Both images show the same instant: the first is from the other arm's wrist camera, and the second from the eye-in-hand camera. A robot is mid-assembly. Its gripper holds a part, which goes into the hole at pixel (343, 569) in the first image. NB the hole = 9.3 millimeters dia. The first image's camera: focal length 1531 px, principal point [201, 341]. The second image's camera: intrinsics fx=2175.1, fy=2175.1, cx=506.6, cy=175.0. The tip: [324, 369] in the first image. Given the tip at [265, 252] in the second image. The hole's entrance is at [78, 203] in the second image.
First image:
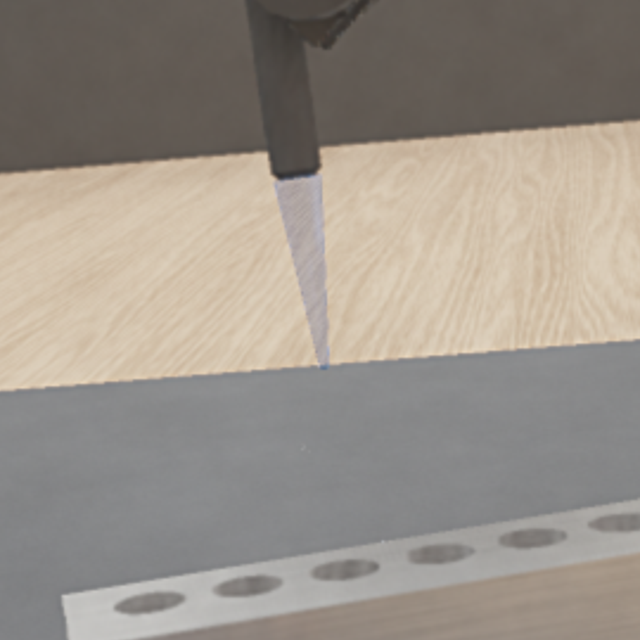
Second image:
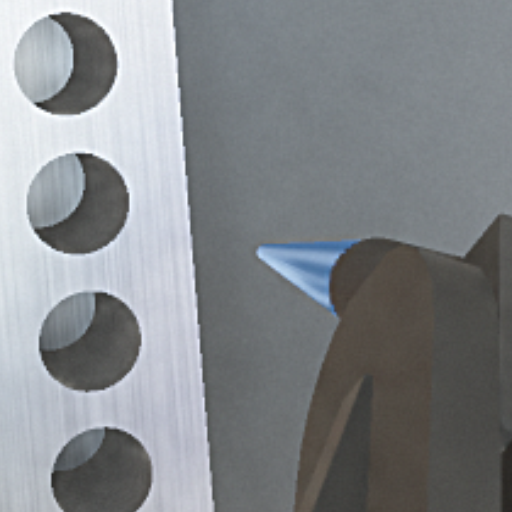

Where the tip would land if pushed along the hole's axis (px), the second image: [202, 224]
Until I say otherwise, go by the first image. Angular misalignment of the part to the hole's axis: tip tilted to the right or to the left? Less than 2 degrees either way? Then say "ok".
ok
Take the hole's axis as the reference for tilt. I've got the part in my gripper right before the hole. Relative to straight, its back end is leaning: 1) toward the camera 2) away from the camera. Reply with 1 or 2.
2
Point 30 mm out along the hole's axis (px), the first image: [315, 340]
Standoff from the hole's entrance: 24.5 mm
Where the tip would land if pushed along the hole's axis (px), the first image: [346, 545]
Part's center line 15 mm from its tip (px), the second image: [323, 270]
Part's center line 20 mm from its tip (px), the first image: [303, 221]
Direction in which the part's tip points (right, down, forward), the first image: [0.15, 0.99, 0.07]
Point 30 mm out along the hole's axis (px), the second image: [139, 236]
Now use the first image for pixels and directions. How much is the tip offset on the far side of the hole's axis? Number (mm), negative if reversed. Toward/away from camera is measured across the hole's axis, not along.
11.5
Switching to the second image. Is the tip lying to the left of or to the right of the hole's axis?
Right
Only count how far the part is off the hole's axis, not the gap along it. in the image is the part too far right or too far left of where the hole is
too far right
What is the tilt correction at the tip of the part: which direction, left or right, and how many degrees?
Right, 3°
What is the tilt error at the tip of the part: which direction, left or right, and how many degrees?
Left, 3°
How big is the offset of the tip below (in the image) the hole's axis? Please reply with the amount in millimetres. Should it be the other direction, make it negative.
2.2
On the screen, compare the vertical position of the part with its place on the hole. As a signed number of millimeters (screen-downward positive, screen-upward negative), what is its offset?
+2.2 mm
